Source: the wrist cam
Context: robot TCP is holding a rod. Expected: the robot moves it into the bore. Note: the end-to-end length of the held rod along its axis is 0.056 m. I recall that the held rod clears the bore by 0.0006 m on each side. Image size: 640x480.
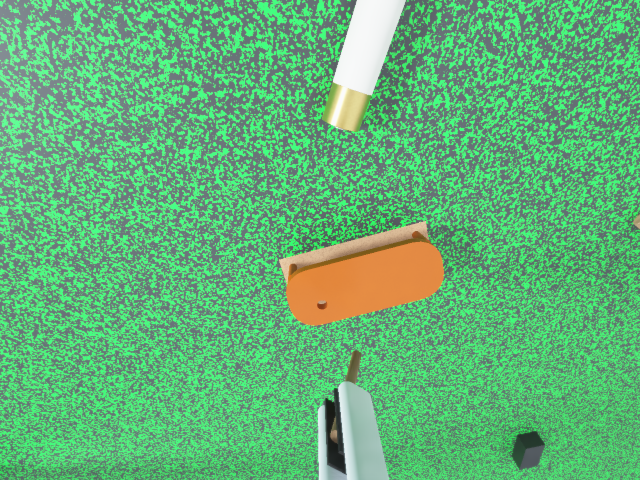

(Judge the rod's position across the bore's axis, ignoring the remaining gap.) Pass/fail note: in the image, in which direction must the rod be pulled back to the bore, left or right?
Left

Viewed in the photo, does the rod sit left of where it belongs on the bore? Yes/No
No

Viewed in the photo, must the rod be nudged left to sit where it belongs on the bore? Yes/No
Yes

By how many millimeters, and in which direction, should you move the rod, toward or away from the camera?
13.7 mm toward the camera

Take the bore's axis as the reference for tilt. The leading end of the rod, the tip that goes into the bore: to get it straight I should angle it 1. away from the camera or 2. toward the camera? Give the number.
2

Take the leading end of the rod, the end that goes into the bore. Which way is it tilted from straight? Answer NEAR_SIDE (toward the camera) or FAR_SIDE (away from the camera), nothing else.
FAR_SIDE

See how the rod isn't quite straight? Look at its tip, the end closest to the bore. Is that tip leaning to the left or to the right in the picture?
Right

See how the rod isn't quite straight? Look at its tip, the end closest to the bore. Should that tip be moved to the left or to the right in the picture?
Left
